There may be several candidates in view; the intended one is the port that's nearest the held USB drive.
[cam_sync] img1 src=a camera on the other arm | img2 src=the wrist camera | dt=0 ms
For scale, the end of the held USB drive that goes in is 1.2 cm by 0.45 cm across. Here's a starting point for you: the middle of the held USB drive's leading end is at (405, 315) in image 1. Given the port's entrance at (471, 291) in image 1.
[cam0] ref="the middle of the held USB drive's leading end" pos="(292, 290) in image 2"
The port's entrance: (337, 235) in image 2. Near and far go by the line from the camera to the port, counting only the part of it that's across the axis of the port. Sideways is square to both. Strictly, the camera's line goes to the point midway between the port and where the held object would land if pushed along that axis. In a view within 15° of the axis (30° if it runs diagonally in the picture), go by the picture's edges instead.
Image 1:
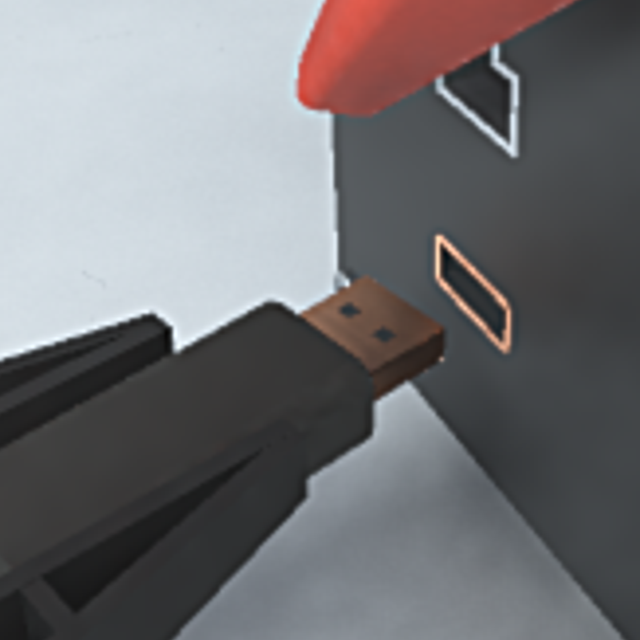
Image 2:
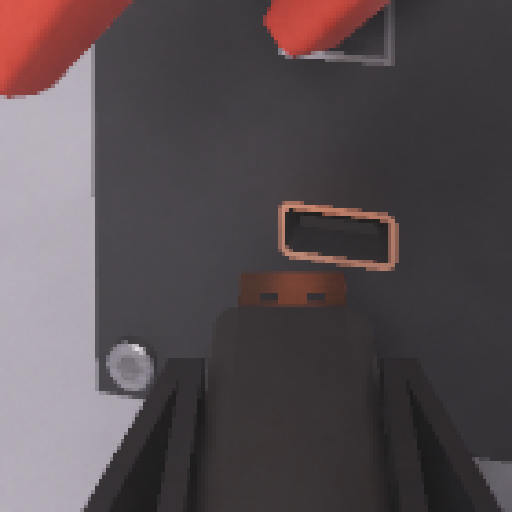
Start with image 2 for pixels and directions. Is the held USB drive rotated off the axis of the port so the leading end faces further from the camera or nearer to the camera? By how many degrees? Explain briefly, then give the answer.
Leading end at (292, 290)
30 mm back along its center line: (292, 470)
If it were straight, that would be at (211, 475)
The difference has a component of 38.4 px nearer to the camera
At about 9.97 px/mm, that's 38.4 / 9.97 = 3.9 mm
Its tail end leans asin(3.9 / 30) = 7° that way, so its leading end points further from the camera
Answer: 7 degrees further
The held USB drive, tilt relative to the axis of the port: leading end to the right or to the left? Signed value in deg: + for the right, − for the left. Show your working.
Leading end at (292, 290)
30 mm back along its center line: (292, 470)
If it were straight, that would be at (211, 475)
The difference has a component of 73.6 px to the right
At about 11.4 px/mm, that's 73.6 / 11.4 = 6.5 mm
Its tail end leans asin(6.5 / 30) = 13° that way, so its leading end points to the left
Answer: -13
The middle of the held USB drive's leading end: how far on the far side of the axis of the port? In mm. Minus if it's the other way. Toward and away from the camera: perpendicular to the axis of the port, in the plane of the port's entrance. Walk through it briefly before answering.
Image 2: leading end at (292, 290), port at (337, 235)
Image 1: leading end at (405, 315), port at (471, 291)
Let g be the gap along the axis, d the offset away from image 2's camera, and s the offset to the right in image 2
s ≈ -2.3 mm
In image 2 it looks 7.3 mm out along the axis: 0.51 g + 0.86 d + 0.01 s = 7.3
In image 1 it looks 7.4 mm out along the axis: 0.91 g + 0.38 d - 0.16 s = 7.4
Solving: g = 5.5 mm, d = 5.2 mm
Answer: 5.2
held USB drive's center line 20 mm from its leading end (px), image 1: (261, 401)
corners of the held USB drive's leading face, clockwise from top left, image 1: (366, 273), (447, 327), (445, 359), (366, 305)
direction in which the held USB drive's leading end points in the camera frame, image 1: [0.79, -0.38, 0.47]
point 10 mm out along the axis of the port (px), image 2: (318, 282)
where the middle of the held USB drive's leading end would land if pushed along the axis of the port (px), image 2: (303, 264)
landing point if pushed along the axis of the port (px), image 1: (450, 298)
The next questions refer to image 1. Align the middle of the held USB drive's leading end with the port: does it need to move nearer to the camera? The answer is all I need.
yes
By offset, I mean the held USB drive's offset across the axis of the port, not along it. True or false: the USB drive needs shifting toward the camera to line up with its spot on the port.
True
